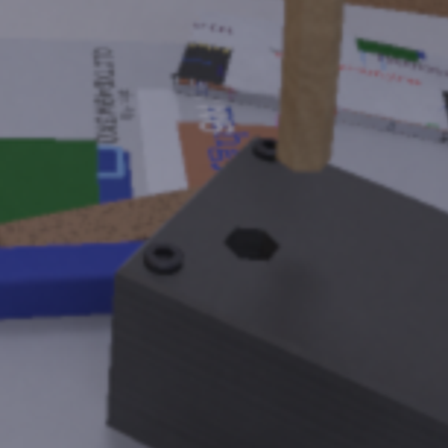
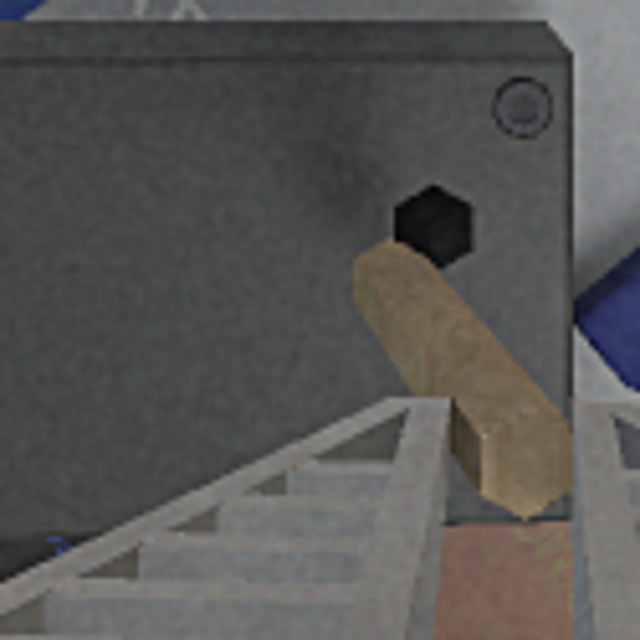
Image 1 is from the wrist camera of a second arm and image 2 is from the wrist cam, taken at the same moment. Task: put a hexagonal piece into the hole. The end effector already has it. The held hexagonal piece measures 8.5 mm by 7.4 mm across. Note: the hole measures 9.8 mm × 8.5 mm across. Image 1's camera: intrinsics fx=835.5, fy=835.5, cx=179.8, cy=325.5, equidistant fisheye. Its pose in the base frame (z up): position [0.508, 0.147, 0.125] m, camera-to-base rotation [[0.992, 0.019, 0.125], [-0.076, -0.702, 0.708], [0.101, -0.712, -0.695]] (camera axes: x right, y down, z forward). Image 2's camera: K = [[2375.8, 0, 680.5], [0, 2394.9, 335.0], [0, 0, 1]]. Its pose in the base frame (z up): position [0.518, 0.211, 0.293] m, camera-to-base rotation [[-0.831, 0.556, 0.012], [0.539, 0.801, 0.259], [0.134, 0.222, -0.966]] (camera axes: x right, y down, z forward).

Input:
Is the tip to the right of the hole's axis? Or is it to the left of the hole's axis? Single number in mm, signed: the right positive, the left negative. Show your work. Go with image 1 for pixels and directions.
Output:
Tip at [303, 159], hole at [251, 243]
Gap along the axis ≈ 18.0 mm
Pushed straight in, it lands at [283, 250]
Its miss has a component of 32.0 px to the right
Scale that way ≈ 6.0 px/mm
Offset = 32.0 / 6.0 = 5.3 mm
=> 5.3

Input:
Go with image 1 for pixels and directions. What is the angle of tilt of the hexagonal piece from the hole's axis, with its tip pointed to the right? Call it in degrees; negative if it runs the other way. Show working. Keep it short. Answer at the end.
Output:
Tip at [303, 159]
20 mm back along its center line: [312, 38]
If it were straight, that would be at [329, 43]
The difference has a component of 17.7 px to the left
At about 7.09 px/mm, that's 17.7 / 7.09 = 2.5 mm
Its tail end leans asin(2.5 / 20) = 7° that way, so its tip points to the right
=> 7

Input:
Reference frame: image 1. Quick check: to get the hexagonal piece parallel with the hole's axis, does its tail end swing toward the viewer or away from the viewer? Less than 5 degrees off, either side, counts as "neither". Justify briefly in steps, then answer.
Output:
Tip at [303, 159]
20 mm back along its center line: [312, 38]
If it were straight, that would be at [329, 43]
The difference has a component of 1.9 px away from the viewer
At about 2.72 px/mm, that's 1.9 / 2.72 = 0.7 mm
Its tail end leans asin(0.7 / 20) = 2° that way, so its tip points toward the viewer
=> neither
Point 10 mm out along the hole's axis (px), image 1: [261, 195]
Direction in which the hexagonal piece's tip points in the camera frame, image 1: [0.01, 0.76, 0.65]
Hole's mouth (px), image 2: [434, 228]
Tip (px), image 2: [389, 279]
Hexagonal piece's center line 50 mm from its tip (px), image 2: [480, 399]
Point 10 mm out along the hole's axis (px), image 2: [437, 246]
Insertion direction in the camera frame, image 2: [-0.13, -0.22, 0.97]
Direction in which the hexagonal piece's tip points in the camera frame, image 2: [-0.26, -0.21, 0.94]
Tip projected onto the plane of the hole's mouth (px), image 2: [387, 245]
